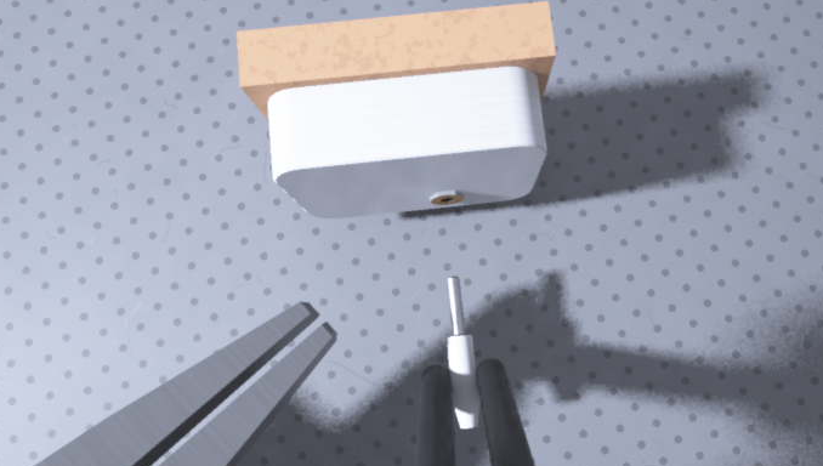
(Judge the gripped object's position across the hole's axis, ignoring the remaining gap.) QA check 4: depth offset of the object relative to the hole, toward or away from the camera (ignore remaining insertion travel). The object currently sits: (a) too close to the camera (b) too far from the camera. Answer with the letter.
b
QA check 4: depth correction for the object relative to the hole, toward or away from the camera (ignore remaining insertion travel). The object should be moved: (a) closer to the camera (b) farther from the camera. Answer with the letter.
a
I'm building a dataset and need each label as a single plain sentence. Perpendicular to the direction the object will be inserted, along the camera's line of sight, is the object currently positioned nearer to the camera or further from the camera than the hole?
It is positioned further from the camera.
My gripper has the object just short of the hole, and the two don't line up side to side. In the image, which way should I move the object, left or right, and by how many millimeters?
Right, 0.9 mm
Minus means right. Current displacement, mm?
0.9 mm
